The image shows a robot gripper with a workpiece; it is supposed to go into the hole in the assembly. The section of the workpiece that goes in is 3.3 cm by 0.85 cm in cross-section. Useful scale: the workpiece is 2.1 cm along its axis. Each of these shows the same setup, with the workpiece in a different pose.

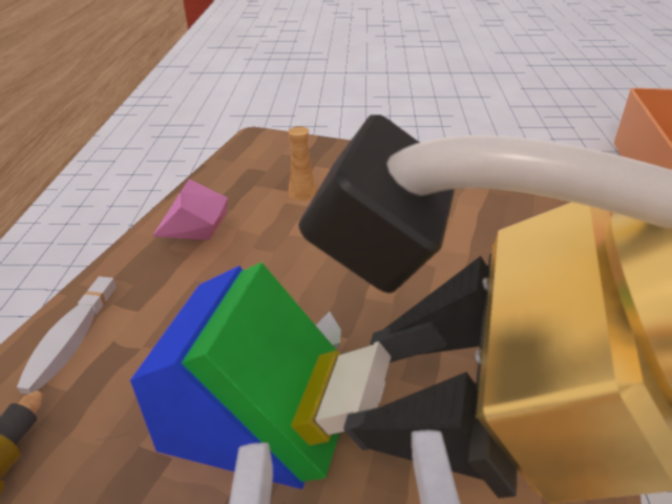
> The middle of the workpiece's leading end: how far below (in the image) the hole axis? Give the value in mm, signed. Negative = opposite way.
0
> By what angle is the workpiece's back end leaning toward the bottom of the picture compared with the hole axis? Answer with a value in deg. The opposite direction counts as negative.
0
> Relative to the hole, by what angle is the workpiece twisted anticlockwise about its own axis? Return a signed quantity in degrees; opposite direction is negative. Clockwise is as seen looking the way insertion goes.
0
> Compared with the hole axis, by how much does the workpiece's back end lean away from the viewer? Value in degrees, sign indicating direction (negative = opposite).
0
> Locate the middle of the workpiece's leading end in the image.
(333, 393)

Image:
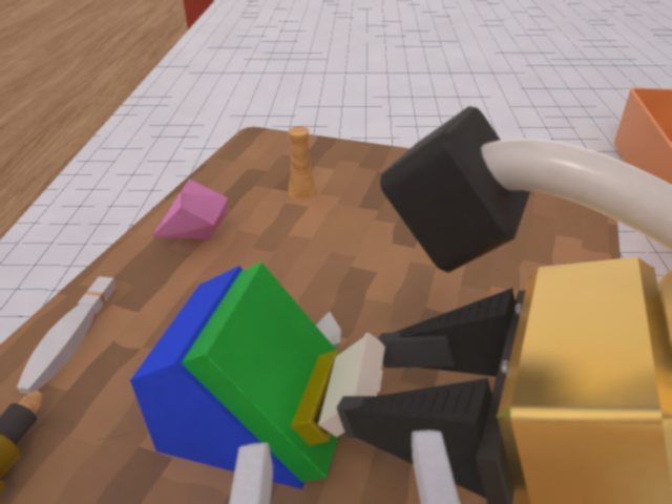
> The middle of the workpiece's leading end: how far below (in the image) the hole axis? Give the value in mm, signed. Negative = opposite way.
1
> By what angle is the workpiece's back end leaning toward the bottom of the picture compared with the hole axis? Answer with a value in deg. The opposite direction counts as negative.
-13
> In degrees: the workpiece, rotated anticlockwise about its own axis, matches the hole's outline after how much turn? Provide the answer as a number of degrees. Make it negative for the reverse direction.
-3
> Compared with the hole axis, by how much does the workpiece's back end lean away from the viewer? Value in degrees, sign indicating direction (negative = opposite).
-8
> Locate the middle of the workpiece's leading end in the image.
(335, 394)

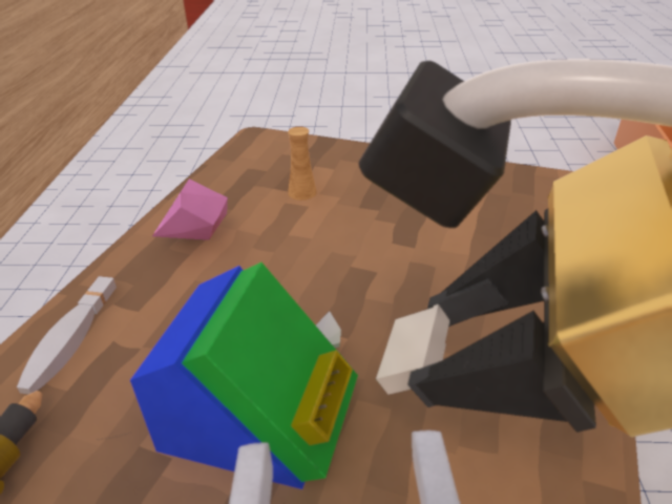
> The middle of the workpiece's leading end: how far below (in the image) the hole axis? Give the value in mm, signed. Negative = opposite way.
-8
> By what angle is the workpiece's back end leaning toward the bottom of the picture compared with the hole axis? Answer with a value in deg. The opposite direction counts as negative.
1
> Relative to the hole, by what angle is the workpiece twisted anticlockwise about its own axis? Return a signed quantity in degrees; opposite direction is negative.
-2
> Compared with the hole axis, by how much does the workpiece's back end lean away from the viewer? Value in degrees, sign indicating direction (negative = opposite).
-1
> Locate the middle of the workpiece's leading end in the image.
(391, 355)

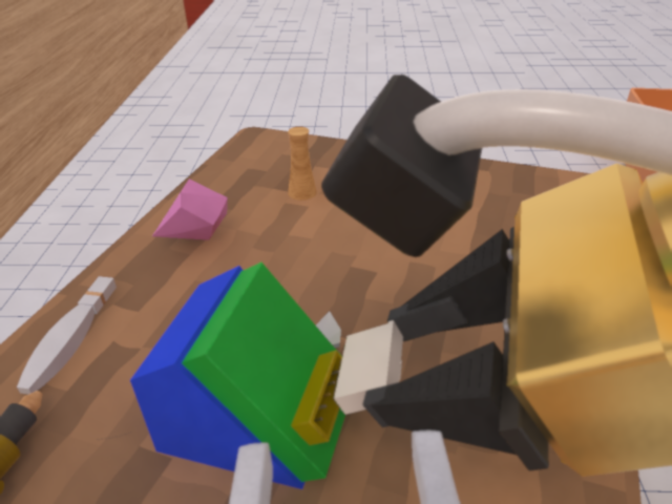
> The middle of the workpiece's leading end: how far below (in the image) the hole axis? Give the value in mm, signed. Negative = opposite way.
-6
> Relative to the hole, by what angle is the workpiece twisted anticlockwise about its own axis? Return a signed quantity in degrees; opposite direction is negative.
0
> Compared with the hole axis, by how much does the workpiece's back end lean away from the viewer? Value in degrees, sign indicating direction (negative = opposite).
11
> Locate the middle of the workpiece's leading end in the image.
(345, 373)

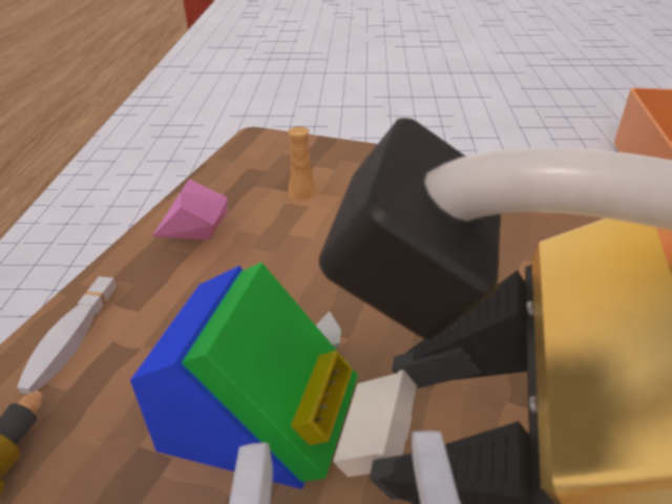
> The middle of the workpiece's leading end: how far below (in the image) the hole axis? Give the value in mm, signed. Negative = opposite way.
14
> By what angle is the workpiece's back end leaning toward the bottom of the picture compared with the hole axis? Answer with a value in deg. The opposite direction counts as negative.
0
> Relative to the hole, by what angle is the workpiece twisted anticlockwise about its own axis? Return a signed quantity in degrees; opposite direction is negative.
0
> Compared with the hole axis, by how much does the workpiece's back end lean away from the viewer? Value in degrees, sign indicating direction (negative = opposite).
0
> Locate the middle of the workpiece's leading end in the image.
(352, 427)

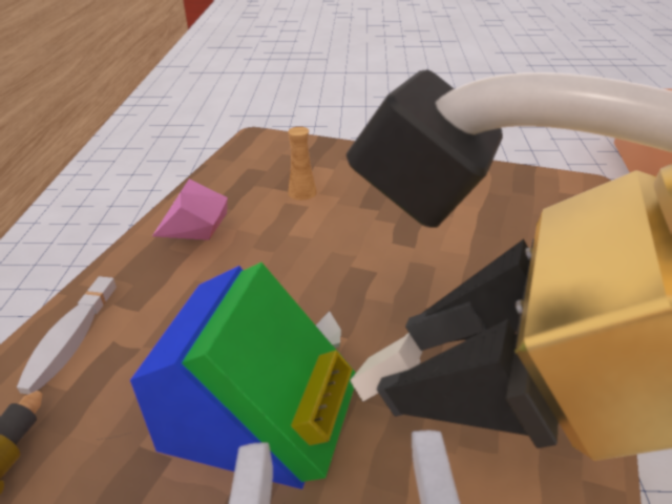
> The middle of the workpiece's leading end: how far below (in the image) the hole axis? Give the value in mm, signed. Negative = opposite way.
-2
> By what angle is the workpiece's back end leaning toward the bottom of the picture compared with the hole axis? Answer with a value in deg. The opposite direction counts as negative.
-14
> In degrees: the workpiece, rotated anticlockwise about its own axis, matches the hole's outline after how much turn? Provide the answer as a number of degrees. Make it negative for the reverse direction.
27
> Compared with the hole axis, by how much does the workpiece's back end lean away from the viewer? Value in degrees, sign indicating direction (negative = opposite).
15
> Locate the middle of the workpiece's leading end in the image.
(365, 378)

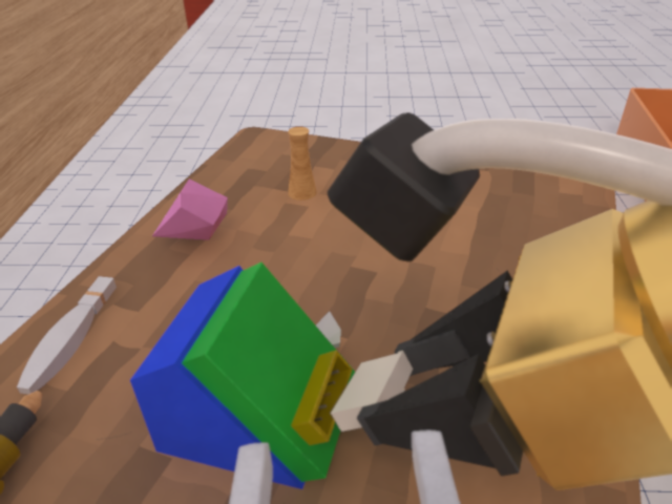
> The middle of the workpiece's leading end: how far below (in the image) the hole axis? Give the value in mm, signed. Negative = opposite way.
3
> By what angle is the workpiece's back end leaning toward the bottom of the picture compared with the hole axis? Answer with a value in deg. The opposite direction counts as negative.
1
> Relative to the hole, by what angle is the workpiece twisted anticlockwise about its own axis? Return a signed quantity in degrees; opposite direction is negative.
-13
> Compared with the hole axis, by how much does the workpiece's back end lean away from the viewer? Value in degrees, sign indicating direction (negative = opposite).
2
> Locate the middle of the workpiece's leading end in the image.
(351, 395)

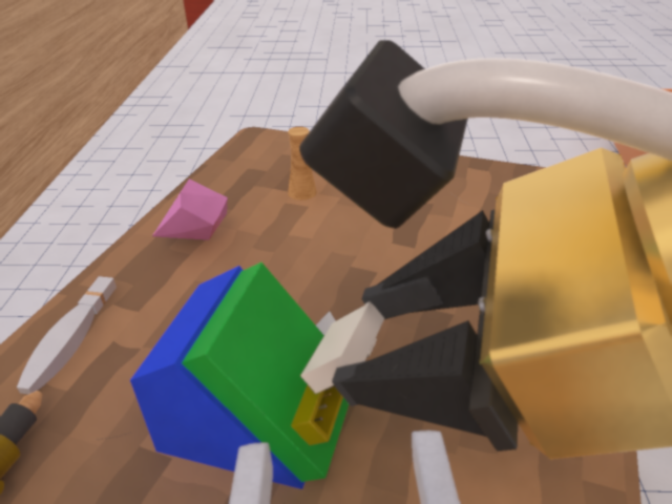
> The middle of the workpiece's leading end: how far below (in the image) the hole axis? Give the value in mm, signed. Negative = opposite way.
-14
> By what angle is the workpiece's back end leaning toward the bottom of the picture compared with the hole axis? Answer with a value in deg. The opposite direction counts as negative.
-7
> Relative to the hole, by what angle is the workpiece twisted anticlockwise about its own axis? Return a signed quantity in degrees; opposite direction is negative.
-9
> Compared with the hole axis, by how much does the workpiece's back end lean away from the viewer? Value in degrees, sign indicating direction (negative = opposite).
-2
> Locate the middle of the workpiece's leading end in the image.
(324, 356)
